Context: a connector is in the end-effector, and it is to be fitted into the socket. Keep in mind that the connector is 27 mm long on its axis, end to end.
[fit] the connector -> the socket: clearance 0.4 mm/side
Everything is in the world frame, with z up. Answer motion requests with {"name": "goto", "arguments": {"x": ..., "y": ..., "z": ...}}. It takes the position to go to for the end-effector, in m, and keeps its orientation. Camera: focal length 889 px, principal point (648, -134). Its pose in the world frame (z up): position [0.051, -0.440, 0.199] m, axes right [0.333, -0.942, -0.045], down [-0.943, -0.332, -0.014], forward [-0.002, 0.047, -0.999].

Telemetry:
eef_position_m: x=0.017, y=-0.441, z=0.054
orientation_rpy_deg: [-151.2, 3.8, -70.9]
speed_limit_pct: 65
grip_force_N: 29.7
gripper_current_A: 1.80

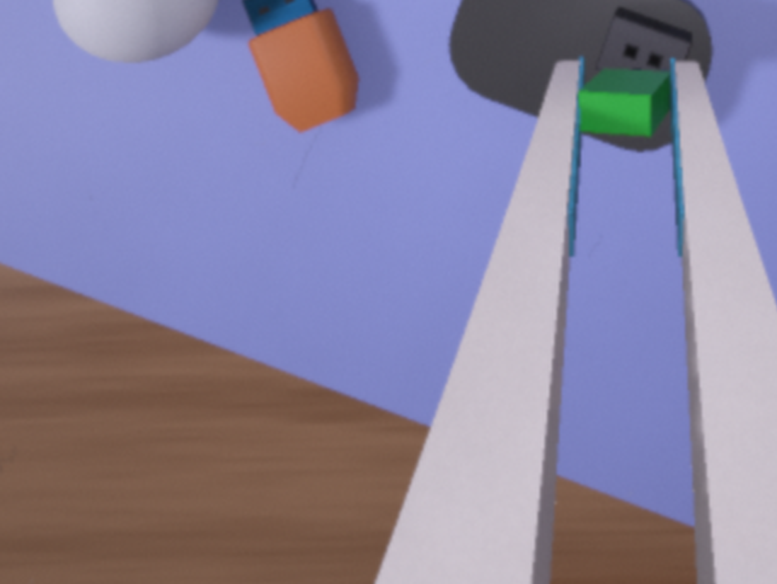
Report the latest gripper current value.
1.80 A
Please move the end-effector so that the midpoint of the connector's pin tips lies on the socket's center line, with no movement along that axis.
{"name": "goto", "arguments": {"x": 0.015, "y": -0.439, "z": 0.054}}
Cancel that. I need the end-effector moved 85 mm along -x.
{"name": "goto", "arguments": {"x": -0.068, "y": -0.441, "z": 0.054}}
